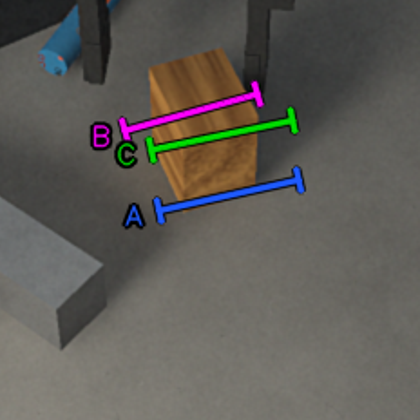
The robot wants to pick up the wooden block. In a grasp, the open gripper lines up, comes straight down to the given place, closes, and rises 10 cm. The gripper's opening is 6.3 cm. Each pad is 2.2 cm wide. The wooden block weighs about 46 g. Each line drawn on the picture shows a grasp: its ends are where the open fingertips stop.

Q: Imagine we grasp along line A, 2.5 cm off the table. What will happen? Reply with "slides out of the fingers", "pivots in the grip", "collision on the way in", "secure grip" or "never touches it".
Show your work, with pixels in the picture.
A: Open fingertips: [159, 210] and [298, 179]
Way in: clear.
Between the pads: nothing. They close 0.4 cm to the side of it.
Answer: never touches it
